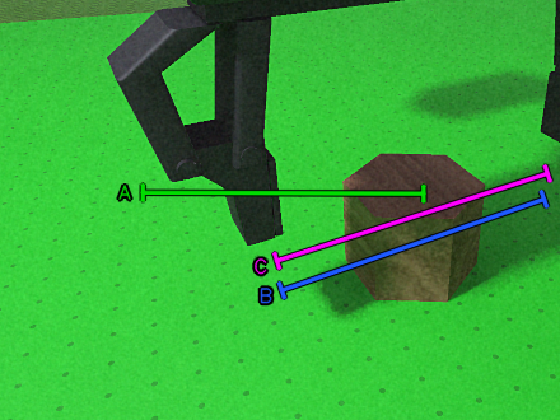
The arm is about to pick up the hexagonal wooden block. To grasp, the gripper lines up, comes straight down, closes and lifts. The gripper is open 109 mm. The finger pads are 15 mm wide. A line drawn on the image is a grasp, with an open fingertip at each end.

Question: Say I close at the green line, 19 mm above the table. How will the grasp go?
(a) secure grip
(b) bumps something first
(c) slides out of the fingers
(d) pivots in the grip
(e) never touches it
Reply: b
